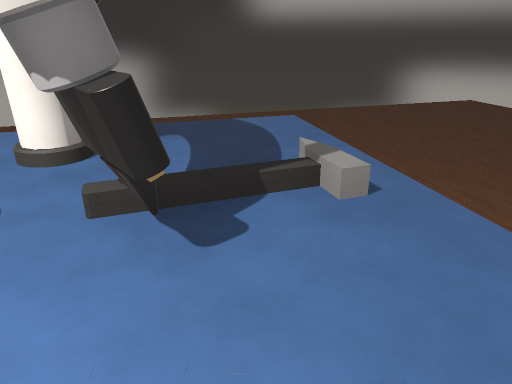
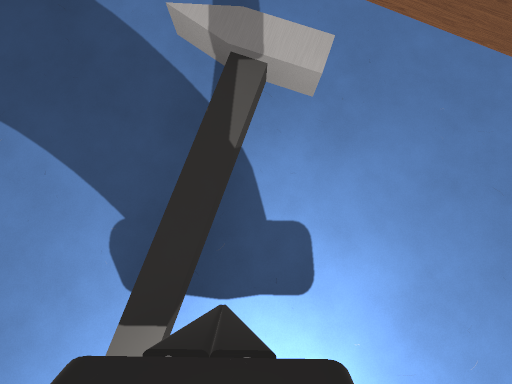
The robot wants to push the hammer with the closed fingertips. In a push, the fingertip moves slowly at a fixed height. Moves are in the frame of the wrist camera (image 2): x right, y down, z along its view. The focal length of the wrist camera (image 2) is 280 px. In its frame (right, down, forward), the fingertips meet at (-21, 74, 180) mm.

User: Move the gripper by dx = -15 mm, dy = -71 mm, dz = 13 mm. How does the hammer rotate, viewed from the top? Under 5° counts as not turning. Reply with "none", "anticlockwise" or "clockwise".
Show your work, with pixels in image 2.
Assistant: The push goes from (223, 307) to (203, 196).
In image 2, it goes mostly up.
The center of mass is at (254, 64). Projected to the push's height, it's at (254, 69).
The push's line passes left of the center of mass.
Pushing up, left of the center of mass, turns it clockwise.
Answer: clockwise

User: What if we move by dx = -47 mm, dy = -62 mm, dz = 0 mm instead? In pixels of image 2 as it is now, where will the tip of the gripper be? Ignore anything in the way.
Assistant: (149, 211)

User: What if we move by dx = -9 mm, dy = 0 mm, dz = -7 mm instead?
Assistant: (207, 311)

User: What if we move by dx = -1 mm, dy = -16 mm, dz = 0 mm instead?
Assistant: (221, 282)
